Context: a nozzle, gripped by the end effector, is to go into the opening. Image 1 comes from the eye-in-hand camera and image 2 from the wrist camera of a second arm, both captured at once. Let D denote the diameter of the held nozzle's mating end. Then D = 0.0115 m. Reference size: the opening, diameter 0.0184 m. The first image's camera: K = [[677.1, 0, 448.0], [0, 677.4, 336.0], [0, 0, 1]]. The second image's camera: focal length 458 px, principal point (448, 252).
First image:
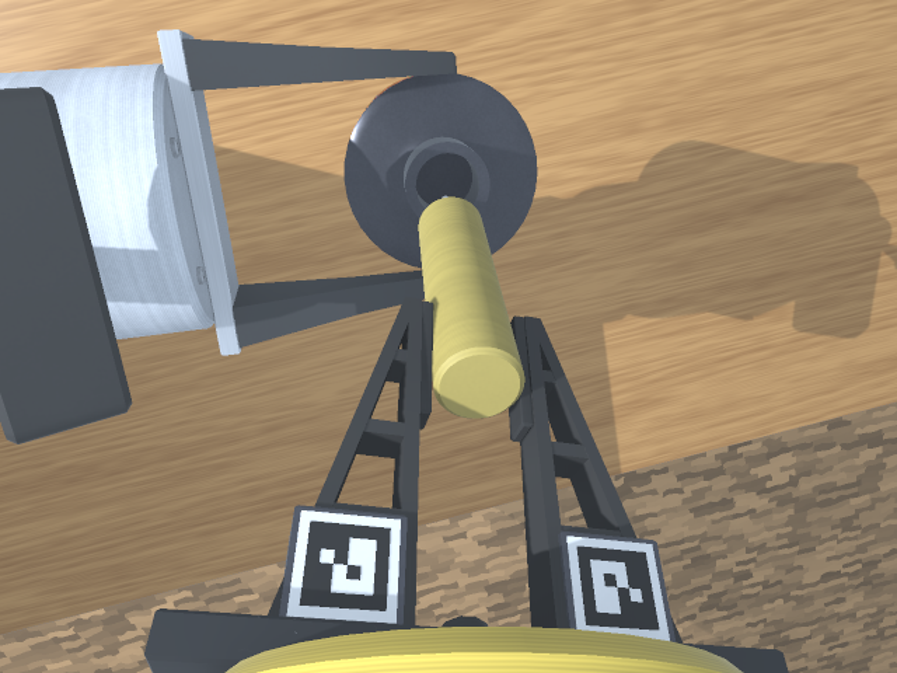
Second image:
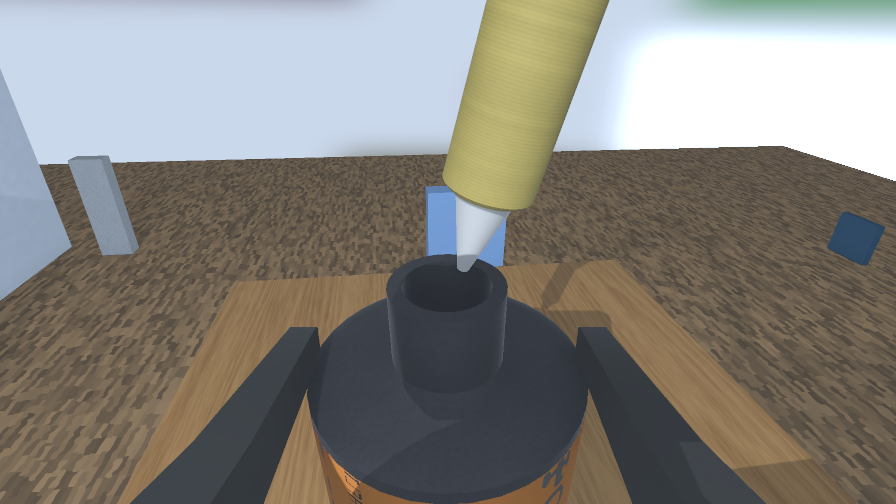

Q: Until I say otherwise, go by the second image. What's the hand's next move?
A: Tilt the nozzle's rear end 14° to the left, pivoting on its leading end. Shift the nozzle 3.1 mm to the left. Then guide it straight in.
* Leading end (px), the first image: (445, 199)
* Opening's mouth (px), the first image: (447, 185)
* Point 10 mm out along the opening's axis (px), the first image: (450, 191)
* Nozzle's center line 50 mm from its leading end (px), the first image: (462, 290)
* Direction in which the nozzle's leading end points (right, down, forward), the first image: [-0.08, -0.57, 0.82]
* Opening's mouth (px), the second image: (447, 284)
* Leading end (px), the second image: (462, 268)
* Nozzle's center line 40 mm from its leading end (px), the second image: (529, 53)
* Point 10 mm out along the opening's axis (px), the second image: (446, 241)
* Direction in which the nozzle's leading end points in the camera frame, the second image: [-0.24, 0.83, 0.50]
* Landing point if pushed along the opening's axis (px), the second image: (462, 287)
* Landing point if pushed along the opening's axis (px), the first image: (444, 197)
